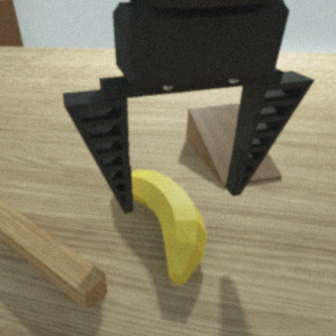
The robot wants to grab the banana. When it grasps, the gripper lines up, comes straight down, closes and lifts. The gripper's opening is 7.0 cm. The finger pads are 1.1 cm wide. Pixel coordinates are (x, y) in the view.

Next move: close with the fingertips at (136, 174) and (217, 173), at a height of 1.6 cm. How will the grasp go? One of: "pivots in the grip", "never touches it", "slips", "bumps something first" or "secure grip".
bumps something first
